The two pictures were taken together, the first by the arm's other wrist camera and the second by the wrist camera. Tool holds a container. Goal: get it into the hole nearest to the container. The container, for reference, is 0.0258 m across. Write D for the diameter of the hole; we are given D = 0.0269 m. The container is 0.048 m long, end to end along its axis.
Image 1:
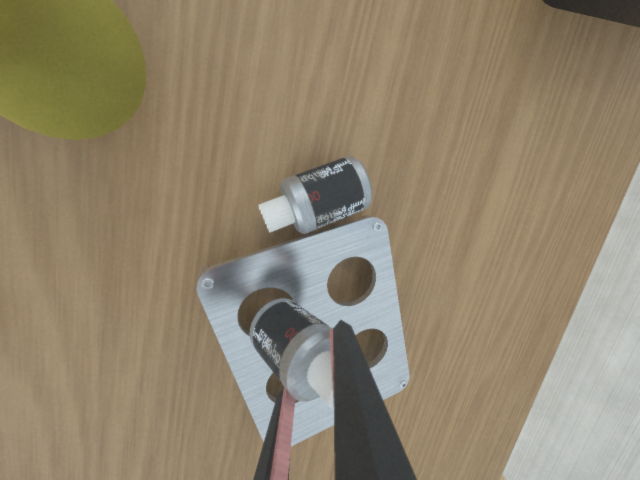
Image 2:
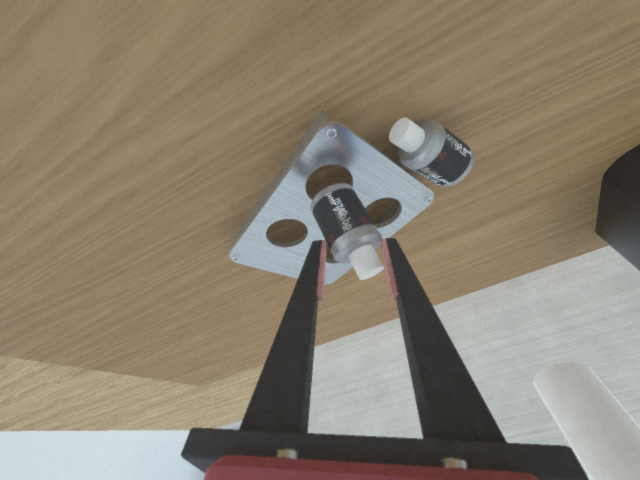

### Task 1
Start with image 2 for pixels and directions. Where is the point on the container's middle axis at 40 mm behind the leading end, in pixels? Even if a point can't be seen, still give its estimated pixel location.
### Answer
(364,259)
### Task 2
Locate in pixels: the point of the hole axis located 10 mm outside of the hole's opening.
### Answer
(333,197)
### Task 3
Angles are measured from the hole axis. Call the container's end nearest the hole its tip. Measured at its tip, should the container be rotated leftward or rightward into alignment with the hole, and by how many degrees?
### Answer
Rightward, 10°
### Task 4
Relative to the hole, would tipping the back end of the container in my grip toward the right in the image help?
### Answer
No
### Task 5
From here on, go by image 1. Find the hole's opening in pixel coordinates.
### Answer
(267,314)
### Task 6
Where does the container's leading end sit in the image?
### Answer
(275,324)
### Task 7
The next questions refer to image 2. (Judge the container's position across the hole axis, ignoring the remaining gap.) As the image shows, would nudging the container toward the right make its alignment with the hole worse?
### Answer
No
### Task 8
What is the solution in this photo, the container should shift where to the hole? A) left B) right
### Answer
B
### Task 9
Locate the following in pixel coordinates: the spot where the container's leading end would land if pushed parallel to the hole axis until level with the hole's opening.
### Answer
(328,191)
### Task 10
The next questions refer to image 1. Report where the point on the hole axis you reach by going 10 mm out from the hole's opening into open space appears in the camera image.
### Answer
(270,326)
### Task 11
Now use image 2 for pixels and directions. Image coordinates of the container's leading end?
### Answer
(330,197)
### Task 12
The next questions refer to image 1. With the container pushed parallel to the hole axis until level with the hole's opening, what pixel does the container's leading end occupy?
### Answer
(273,318)
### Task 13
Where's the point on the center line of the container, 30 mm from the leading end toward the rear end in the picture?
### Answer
(312,359)
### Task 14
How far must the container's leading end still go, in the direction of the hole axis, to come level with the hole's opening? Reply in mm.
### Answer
5.3 mm
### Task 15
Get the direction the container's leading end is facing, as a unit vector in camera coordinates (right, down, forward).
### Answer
[-0.59, -0.17, 0.79]
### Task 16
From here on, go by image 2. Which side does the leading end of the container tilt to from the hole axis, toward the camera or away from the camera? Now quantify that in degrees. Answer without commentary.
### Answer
Toward, 16 degrees
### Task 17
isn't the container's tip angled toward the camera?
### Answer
yes
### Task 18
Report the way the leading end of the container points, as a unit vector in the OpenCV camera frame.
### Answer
[-0.39, -0.82, 0.42]
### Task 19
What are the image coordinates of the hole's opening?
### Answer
(329,185)
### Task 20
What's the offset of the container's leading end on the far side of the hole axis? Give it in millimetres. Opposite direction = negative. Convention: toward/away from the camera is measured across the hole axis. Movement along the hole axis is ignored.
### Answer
3.7
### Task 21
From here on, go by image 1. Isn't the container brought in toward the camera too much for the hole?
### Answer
No
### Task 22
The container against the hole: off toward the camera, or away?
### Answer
away
